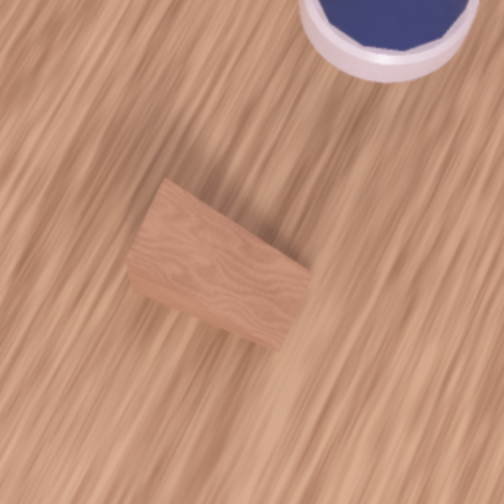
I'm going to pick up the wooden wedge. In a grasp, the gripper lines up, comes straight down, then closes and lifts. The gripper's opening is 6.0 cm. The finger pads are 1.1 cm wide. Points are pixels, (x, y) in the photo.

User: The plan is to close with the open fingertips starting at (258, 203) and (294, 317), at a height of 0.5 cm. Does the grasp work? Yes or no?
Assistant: No
